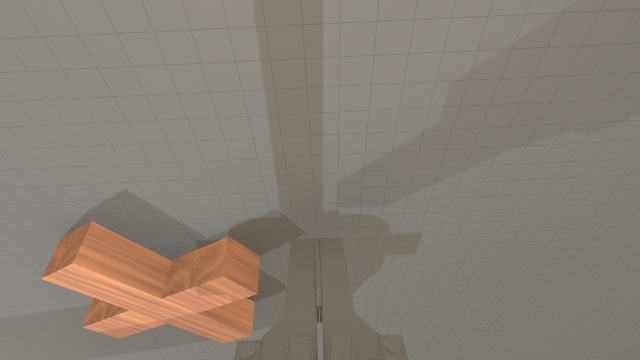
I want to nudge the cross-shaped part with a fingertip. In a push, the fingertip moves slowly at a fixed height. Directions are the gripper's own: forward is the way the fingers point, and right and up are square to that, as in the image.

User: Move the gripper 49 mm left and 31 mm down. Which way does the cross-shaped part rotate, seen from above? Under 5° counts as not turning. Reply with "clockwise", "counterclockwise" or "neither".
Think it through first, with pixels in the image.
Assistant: The push goes from [316, 249] to [207, 289].
In the image, it goes mostly left.
The center of mass is at [168, 292]. Projected to the push's height, it's at [166, 303].
The push's line passes through the center of mass.
Pushing left, through the center of mass, slides it with almost no turn.
Answer: neither

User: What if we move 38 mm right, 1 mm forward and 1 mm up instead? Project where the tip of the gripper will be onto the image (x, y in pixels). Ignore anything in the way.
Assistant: [417, 243]

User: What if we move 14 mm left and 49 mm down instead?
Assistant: [289, 303]

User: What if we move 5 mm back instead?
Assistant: [317, 260]
